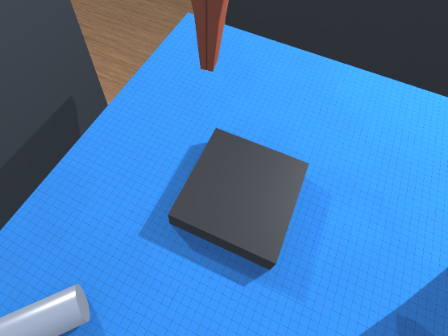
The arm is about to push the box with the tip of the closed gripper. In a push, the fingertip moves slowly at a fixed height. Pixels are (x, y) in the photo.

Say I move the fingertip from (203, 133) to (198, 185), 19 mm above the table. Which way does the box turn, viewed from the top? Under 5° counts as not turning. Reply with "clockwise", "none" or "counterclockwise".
counterclockwise
